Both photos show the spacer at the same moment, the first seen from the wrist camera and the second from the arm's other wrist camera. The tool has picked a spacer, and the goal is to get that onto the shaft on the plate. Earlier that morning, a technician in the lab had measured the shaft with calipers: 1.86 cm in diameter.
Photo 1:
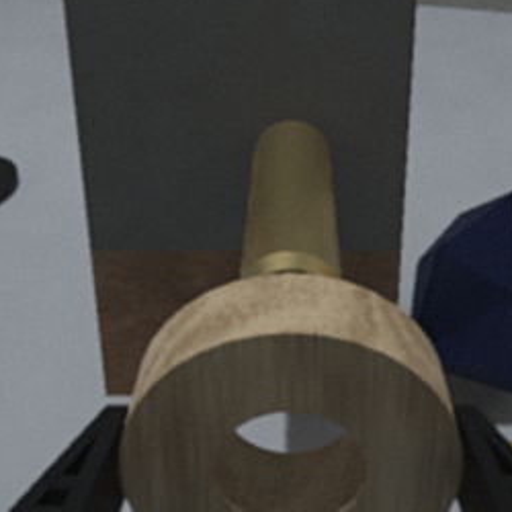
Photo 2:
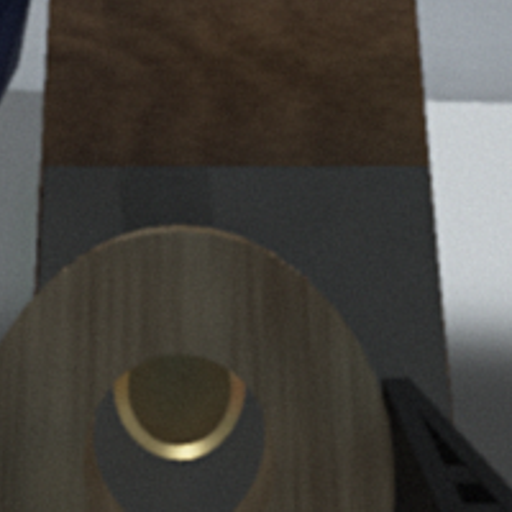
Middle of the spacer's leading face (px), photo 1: [290, 400]
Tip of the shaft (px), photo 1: [290, 303]
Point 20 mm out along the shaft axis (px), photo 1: [289, 400]
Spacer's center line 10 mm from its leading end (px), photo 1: [290, 464]
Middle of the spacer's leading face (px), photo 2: [179, 430]
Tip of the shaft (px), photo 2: [179, 386]
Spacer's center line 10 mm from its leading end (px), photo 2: [179, 458]
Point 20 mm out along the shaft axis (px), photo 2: [180, 426]
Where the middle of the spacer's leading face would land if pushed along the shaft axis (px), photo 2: [178, 389]
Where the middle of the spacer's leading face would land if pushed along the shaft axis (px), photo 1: [291, 302]

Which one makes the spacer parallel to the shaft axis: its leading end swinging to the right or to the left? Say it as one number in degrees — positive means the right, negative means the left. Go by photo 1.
0.3
